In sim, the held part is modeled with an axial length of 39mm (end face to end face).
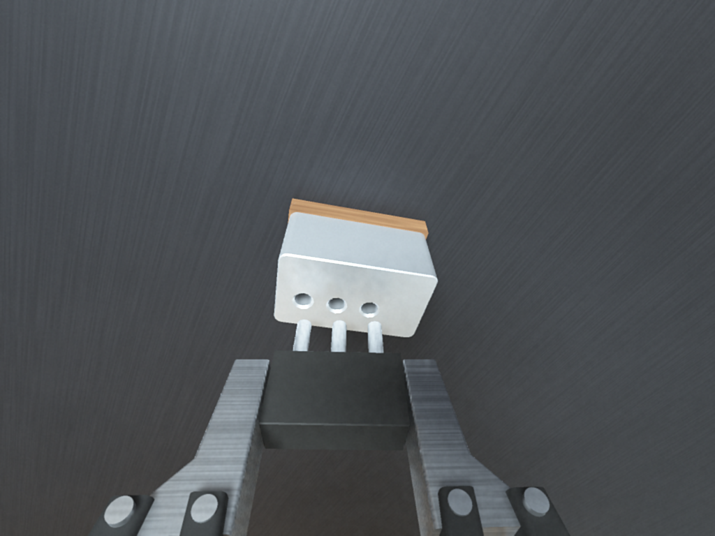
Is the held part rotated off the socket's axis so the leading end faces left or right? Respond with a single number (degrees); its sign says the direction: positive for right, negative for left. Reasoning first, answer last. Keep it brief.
Leading end at [339, 325]
30 mm back along its center line: [336, 405]
If it were straight, that would be at [336, 406]
The difference has a component of 0.7 px left
At about 3.63 px/mm, that's 0.7 / 3.63 = 0.2 mm
Its back end leans asin(0.2 / 30) = 0° that way
Final answer: 0
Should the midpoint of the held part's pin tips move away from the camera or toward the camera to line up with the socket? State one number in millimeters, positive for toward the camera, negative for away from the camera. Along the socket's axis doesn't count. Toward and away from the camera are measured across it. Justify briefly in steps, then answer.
Leading end at [339, 325], socket at [336, 305]
Gap along the axis ≈ 7.8 mm
Pushed straight in, it lands at [340, 309]
Its miss has a component of 3.4 px away from the camera
Scale that way ≈ 1.98 px/mm
Offset = 3.4 / 1.98 = 1.7 mm
Final answer: 1.7
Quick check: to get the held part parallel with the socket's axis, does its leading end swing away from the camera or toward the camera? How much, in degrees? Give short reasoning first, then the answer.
If it were straight, the held part would be seen about 48° from end-on
It's seen about 47° from end-on
Its back end leans 48 - 47 = 1° toward the camera, so its leading end points away from the camera
Final answer: 1° toward
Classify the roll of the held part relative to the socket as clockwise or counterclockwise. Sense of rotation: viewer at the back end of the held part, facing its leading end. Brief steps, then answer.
Across its leading end, its midline runs from [298, 324] to [380, 326]
Matched to the socket, that would run from [298, 319] to [379, 330]
So it's rolled about 9° counterclockwise
Final answer: counterclockwise
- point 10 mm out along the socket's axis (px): [335, 326]
